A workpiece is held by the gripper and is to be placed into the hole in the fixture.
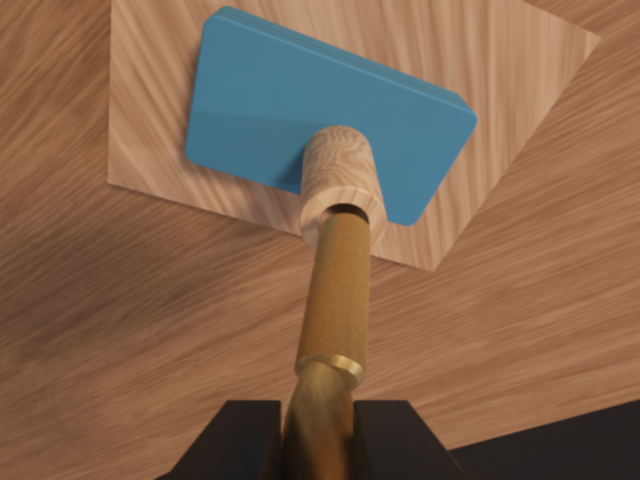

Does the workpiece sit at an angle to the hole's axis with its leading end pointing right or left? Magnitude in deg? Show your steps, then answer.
Leading end at (345, 230)
50 mm back along its center line: (322, 432)
If it were straight, that would be at (363, 425)
The difference has a component of 41.2 px left
At about 6.37 px/mm, that's 41.2 / 6.37 = 6.5 mm
Its back end leans asin(6.5 / 50) = 7° that way, so its leading end points right
Answer: Right, 7 deg
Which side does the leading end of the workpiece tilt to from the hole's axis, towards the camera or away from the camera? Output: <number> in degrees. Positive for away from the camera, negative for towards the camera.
-3
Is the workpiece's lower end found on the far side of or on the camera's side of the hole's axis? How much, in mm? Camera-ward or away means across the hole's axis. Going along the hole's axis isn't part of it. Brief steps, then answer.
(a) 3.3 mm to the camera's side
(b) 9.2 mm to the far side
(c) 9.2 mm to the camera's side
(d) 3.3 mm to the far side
Leading end at (345, 230), hole at (342, 225)
Gap along the axis ≈ 6.8 mm
Pushed straight in, it lands at (344, 215)
Its miss has a component of 10.0 px towards the camera
Scale that way ≈ 3.02 px/mm
Offset = 10.0 / 3.02 = 3.3 mm
Answer: a
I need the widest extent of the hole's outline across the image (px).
53 px
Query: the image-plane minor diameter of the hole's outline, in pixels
43 px
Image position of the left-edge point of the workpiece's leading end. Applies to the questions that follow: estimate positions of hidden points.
(325, 230)
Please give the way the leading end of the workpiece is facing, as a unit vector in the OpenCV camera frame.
[0.12, -0.66, 0.74]
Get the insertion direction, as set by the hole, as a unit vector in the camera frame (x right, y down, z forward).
[0.00, -0.62, 0.78]
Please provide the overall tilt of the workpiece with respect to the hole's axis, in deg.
8 deg
